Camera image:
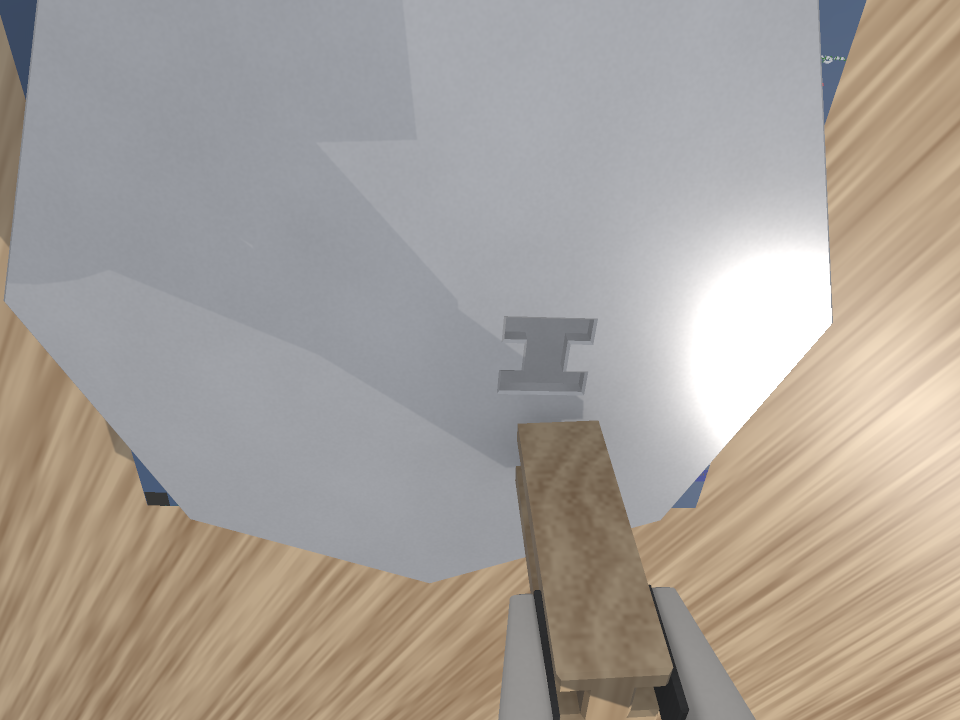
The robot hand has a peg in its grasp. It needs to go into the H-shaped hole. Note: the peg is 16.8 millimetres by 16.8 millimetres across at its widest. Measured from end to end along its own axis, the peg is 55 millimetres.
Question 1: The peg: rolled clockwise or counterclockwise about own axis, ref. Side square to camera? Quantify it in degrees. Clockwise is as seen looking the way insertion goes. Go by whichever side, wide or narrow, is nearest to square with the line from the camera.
clockwise, 12°

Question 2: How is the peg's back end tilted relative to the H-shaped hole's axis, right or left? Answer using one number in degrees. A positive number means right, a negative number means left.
-1

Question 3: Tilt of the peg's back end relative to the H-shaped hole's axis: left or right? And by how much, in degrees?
left, 1°

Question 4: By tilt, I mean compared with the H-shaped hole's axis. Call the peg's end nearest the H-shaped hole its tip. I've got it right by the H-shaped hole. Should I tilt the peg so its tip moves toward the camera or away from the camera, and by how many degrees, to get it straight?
Tip away from the camera, 3°

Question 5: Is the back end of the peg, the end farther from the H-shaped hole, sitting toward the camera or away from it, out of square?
Away from it

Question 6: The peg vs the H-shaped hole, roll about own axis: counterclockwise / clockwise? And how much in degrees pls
counterclockwise, 4°

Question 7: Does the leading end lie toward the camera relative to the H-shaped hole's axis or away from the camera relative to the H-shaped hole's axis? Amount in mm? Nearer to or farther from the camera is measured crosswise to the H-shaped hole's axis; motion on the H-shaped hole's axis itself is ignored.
away, 22.1 mm

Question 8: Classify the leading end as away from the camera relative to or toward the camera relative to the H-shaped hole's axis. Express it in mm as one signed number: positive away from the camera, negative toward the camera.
+22.1

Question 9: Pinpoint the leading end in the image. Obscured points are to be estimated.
(554, 449)

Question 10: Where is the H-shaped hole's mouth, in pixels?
(545, 357)

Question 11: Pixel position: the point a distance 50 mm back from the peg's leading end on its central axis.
(602, 674)

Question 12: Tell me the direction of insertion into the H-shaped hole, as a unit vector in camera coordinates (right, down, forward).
[-0.05, -0.55, 0.83]

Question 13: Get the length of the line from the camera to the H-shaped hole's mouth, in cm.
13.2 cm

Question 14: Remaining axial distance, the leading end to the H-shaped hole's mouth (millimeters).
2.2 mm

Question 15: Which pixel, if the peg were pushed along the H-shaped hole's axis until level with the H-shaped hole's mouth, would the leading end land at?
(553, 442)
